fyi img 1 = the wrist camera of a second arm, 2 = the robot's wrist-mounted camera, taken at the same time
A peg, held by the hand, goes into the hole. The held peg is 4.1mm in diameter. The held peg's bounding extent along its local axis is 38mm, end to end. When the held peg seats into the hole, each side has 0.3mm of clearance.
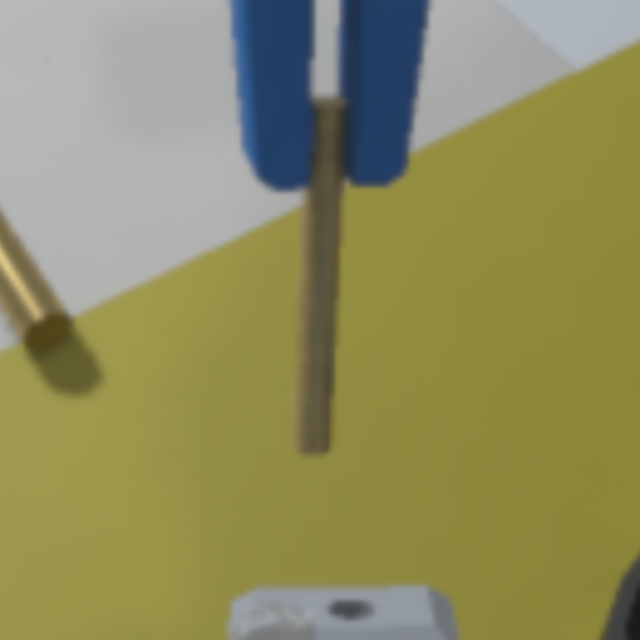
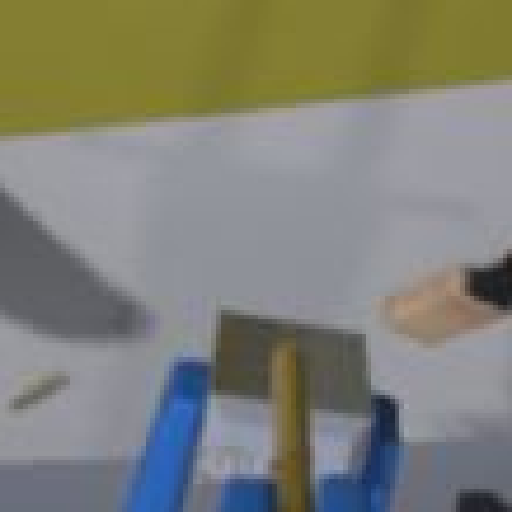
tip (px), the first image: (311, 447)
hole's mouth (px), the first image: (351, 609)
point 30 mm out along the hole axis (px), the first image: (349, 305)
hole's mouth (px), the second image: (288, 466)
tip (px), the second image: (289, 358)
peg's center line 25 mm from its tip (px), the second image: (294, 486)
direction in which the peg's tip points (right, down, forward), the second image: [-0.03, -0.31, 0.95]
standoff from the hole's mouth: 9.7 mm
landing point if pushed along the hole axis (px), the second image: (289, 325)
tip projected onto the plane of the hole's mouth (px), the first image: (312, 532)
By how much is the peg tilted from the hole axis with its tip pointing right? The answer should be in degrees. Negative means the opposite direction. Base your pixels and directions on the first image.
-3
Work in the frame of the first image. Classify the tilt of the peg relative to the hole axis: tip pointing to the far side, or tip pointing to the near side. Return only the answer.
far side
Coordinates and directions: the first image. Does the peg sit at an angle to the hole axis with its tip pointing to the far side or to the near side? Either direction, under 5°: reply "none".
far side
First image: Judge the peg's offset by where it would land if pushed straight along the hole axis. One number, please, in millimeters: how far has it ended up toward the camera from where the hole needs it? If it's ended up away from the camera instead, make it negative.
-20.4 mm
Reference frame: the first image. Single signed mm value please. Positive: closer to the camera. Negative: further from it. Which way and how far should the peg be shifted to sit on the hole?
20.4
